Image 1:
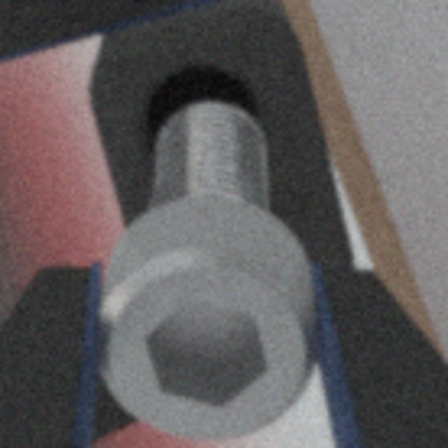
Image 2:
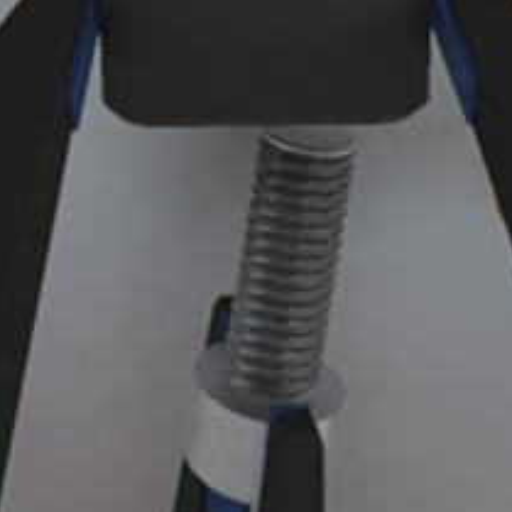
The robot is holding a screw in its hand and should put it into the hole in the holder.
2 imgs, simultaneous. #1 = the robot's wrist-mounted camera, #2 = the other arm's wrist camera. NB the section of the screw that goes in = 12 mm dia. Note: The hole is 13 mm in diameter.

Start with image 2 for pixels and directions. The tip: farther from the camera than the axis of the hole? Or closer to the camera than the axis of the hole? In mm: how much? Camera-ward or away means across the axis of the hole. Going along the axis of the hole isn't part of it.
farther, 0.3 mm
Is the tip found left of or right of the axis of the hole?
left
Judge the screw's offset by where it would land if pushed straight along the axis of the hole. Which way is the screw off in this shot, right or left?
It's off to the left.
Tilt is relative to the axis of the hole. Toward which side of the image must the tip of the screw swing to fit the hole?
Left
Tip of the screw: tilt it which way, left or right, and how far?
9° to the left
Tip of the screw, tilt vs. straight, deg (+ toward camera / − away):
-5°
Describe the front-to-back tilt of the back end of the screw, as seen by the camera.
Leaning toward the camera
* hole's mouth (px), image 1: (202, 125)
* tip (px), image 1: (210, 150)
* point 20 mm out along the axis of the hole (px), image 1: (205, 169)
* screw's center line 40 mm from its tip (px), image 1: (206, 338)
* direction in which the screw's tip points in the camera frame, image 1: [0.08, -0.40, 0.91]
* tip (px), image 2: (309, 131)
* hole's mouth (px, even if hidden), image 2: (324, 90)
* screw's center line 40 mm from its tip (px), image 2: (259, 443)
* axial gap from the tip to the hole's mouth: 5.3 mm
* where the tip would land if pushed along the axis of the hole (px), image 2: (309, 89)
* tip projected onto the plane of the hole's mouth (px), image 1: (209, 139)
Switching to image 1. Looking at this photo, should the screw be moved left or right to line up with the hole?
It should be moved left.
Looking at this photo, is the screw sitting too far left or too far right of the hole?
It's sitting too far right.
